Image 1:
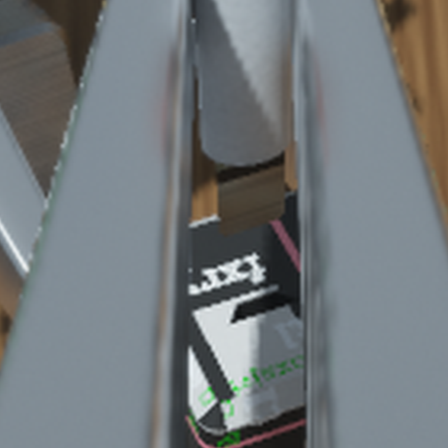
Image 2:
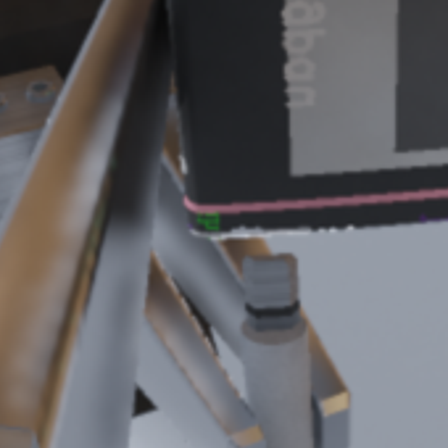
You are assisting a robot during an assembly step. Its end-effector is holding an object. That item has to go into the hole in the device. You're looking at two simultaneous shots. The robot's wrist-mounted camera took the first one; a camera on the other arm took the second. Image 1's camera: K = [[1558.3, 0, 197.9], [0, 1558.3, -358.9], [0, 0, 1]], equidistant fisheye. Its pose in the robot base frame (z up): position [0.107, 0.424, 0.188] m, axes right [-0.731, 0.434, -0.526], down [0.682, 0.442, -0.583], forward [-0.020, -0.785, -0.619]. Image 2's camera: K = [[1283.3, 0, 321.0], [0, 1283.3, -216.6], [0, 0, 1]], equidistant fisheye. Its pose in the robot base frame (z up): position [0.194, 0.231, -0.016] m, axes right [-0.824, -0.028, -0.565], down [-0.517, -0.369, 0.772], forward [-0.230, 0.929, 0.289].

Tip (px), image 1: (249, 223)
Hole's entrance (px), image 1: (261, 304)
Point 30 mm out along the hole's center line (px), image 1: (268, 100)
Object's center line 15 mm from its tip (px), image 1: (245, 102)
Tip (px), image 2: (269, 257)
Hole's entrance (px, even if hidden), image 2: (283, 161)
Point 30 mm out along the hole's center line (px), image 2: (291, 347)
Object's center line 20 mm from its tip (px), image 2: (277, 380)
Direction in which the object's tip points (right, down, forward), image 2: [-0.03, -0.96, -0.28]
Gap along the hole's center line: 15.3 mm
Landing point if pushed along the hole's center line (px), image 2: (264, 156)
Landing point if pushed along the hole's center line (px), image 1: (247, 319)
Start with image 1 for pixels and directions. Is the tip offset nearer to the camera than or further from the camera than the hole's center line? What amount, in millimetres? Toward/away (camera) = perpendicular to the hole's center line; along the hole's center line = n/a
1.8 mm nearer
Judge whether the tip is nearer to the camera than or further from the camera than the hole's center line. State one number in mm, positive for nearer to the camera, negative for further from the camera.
+1.8
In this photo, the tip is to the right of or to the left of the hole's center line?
Left
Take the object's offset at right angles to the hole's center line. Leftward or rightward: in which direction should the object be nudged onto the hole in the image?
Rightward
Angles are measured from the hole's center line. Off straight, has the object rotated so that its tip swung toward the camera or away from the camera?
Toward the camera
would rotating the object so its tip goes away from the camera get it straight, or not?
yes
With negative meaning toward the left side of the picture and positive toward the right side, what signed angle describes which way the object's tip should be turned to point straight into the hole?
-2.1°
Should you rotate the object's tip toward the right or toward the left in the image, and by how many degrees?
Toward the left, 2.1°
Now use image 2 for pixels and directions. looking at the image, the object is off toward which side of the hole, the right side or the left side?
the left side
